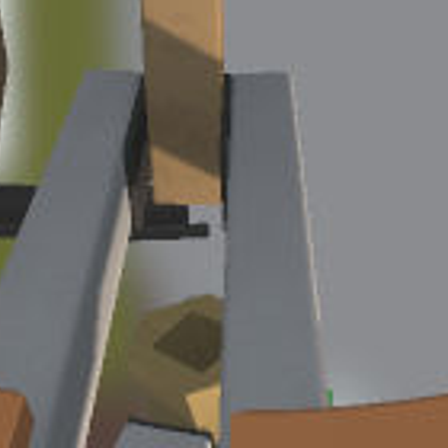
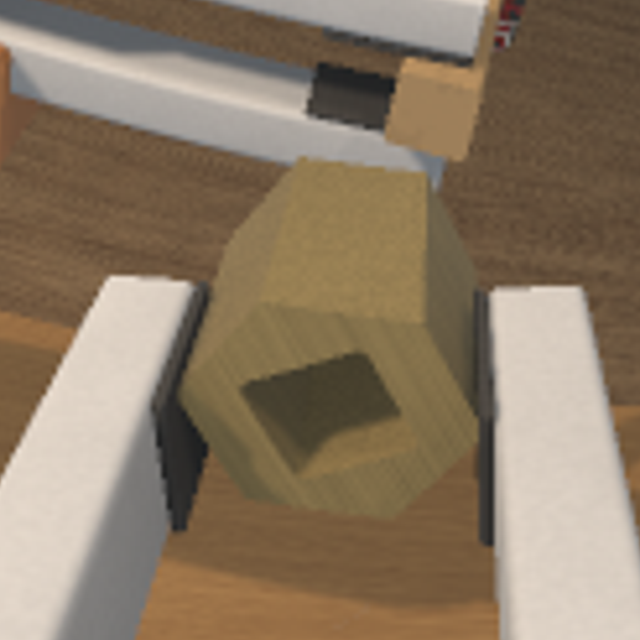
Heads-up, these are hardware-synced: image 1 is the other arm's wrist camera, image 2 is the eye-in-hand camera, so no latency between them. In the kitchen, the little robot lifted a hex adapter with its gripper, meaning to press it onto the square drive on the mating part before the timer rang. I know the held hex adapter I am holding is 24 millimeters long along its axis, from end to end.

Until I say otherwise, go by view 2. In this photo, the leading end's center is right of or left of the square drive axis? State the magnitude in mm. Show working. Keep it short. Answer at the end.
Leading end at [353, 255], square drive at [432, 117]
Gap along the axis ≈ 29.1 mm
Pushed straight on, it lands at [403, 112]
Its miss has a component of 28.5 px left
Scale that way ≈ 9.0 px/mm
Offset = 28.5 / 9.0 = 3.2 mm
Answer: 3.2 mm left
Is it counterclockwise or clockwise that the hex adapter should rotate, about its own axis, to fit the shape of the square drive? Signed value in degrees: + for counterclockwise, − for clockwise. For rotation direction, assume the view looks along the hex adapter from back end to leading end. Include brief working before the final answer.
Across its leading end, its midline runs from [257, 285] to [452, 221]
Matched to the square drive, that would run from [248, 231] to [458, 276]
So it's rolled about 36° counterclockwise
Answer: -36
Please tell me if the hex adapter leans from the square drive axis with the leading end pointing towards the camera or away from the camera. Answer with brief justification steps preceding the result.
If it were straight, the hex adapter would be seen about 36° from end-on
It's seen about 31° from end-on
Its back end leans 36 - 31 = 5° towards the camera, so its leading end points away from the camera
Answer: Away
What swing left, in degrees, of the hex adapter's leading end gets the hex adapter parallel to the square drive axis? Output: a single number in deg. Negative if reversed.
-6
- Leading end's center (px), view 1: [197, 340]
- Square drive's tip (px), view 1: [191, 185]
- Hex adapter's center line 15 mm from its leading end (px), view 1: [212, 390]
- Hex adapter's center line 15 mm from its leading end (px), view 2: [339, 347]
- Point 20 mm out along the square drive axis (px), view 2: [404, 210]
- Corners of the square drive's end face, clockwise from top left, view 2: [399, 70], [483, 91], [464, 162], [382, 141]
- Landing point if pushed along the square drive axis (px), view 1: [187, 198]
